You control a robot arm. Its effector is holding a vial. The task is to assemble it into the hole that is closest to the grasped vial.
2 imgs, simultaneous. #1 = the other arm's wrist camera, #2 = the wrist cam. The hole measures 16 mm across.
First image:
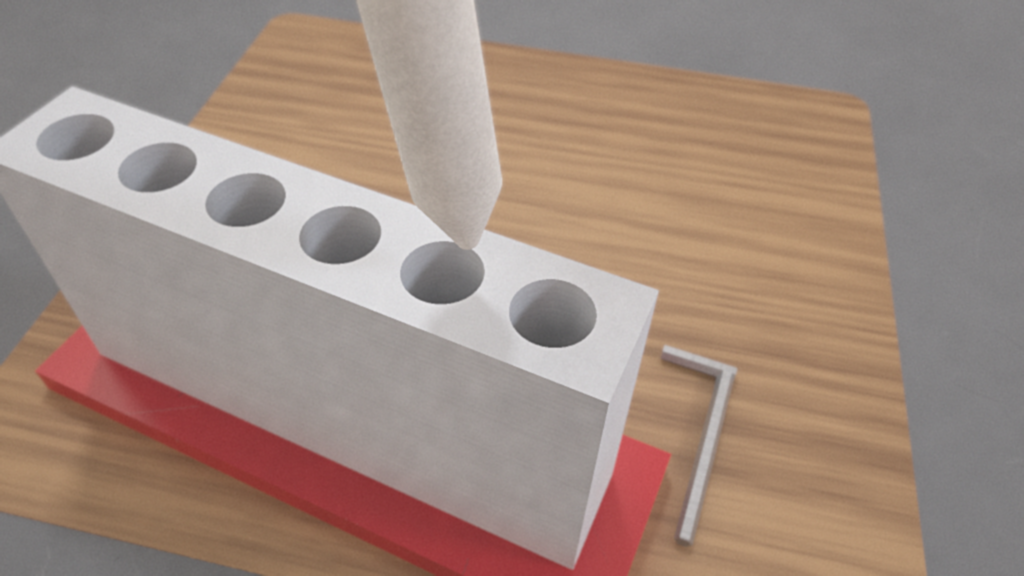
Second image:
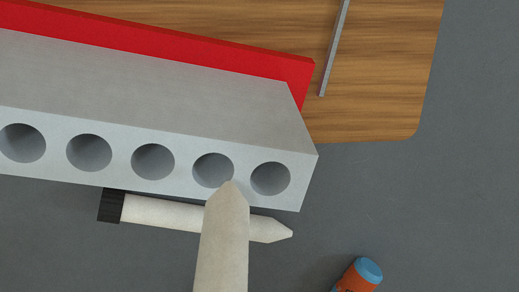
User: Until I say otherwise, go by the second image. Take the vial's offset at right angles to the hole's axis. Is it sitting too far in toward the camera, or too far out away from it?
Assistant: Too far out away from it
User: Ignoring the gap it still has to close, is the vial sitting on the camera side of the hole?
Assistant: No
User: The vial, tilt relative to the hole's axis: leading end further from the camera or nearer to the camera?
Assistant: Nearer
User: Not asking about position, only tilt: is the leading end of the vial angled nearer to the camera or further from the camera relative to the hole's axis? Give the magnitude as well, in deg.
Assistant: 2° nearer
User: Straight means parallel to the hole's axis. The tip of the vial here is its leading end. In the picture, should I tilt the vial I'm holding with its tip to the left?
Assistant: Yes
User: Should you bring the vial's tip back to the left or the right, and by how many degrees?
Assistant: The left, 7°
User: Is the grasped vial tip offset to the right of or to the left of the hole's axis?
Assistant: Right
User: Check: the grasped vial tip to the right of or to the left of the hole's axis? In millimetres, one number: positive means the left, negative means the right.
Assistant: -5.2
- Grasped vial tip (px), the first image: (468, 241)
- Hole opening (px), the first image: (442, 271)
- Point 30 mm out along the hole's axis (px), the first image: (435, 147)
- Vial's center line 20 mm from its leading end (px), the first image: (450, 156)
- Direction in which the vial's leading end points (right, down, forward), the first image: [0.11, 0.64, 0.76]
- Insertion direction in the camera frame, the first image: [-0.02, 0.66, 0.75]
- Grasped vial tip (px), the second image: (229, 184)
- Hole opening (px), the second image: (213, 170)
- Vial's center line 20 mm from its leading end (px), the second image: (226, 221)
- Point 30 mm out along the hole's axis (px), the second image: (217, 220)
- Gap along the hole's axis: 9.6 mm
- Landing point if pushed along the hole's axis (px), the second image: (227, 170)
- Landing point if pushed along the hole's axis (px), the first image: (469, 277)
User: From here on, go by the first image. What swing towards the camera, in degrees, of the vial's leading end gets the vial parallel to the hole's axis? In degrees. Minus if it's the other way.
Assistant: 0
